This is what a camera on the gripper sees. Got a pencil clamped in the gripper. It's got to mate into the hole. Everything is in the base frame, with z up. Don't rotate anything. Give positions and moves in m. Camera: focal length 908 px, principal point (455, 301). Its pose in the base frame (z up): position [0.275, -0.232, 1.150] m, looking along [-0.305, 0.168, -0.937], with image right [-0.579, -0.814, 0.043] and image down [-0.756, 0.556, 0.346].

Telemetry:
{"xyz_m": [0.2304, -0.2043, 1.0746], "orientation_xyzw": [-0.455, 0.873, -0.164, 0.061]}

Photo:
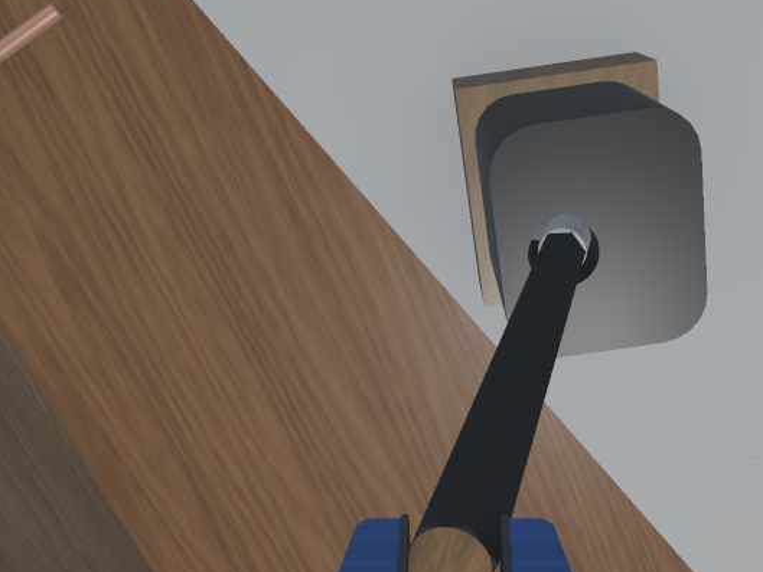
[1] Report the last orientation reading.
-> [-0.455, 0.873, -0.164, 0.061]
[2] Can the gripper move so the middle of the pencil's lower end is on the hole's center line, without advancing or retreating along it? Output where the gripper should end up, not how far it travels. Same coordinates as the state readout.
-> [0.2256, -0.2011, 1.0746]
